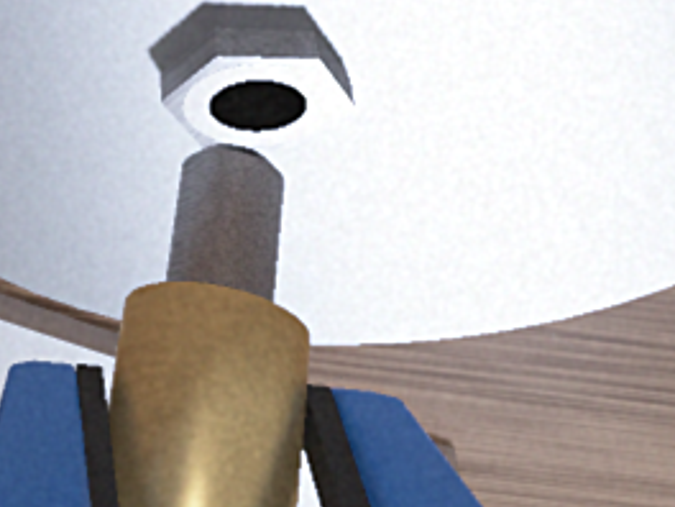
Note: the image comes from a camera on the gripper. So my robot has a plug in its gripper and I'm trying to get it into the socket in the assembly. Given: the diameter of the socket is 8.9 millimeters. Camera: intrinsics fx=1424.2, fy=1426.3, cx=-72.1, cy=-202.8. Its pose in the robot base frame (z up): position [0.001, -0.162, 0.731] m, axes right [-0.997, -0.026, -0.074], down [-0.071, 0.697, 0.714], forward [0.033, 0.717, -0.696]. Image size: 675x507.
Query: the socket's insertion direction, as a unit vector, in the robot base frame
[0.00, 0.00, -1.00]

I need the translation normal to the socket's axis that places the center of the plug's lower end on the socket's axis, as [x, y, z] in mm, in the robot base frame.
[-3.1, 2.6, 0.0]

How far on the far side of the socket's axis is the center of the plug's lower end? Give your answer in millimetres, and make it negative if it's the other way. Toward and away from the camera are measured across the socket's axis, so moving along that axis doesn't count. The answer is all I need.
-3.2

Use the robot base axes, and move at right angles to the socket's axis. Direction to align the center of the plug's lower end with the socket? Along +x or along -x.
-x

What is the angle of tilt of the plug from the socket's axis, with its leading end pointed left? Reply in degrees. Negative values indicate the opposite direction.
-10

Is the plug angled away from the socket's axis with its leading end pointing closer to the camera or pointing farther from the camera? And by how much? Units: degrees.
3° closer

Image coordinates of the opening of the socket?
(257, 105)

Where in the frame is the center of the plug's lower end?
(234, 161)

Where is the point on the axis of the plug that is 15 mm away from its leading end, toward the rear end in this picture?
(214, 334)

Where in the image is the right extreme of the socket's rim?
(308, 103)

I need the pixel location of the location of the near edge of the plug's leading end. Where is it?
(232, 144)

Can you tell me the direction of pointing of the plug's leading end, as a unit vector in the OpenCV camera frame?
[0.24, -0.75, 0.62]

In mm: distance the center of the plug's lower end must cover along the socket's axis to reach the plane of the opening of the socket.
7.3 mm

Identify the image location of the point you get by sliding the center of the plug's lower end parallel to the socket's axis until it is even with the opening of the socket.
(228, 87)

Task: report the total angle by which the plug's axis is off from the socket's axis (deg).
11
